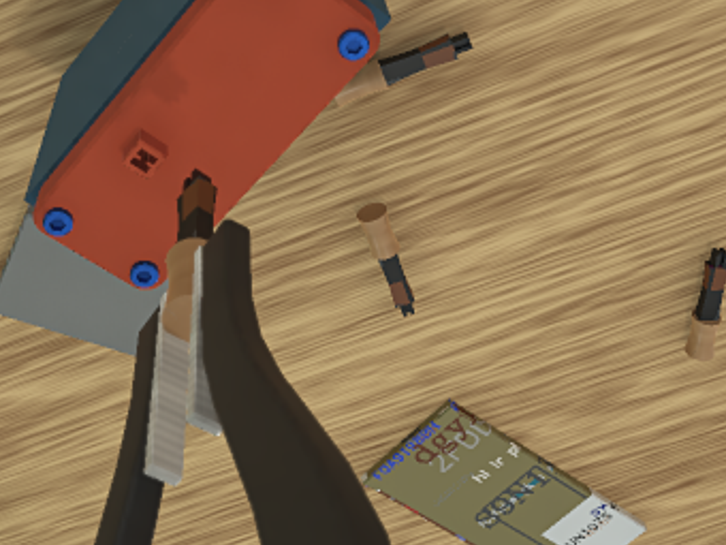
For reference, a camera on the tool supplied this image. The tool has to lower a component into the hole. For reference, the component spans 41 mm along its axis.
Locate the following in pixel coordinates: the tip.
(197, 179)
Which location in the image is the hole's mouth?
(143, 160)
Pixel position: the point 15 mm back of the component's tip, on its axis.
(195, 224)
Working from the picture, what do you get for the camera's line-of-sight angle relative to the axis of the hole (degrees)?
31 degrees
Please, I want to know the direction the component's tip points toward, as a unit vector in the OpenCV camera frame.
[-0.05, -0.46, 0.89]
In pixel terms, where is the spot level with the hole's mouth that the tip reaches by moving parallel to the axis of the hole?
(199, 123)
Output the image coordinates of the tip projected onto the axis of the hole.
(136, 219)
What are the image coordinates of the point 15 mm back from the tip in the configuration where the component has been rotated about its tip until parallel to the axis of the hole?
(195, 224)
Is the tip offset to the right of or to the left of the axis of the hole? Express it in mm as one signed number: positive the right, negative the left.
11
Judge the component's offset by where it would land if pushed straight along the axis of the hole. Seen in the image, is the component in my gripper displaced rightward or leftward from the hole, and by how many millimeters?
Rightward, 11 mm
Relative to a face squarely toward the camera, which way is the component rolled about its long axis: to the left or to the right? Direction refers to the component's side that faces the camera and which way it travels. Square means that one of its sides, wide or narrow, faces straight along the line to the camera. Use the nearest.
right
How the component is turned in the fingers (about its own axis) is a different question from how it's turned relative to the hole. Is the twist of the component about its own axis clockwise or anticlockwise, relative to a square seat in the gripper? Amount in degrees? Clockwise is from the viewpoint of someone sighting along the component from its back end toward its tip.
Unclear from this view: somewhere between 29 degrees clockwise and 3 degrees anticlockwise. I'd look again from closer, or from another side.
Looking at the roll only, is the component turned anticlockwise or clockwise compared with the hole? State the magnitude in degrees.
Unclear from this view: somewhere between 20 degrees clockwise and 12 degrees anticlockwise. A closer look or another angle would help.
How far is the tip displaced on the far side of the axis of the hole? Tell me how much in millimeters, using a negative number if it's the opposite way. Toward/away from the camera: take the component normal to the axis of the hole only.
-10
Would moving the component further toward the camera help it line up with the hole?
No
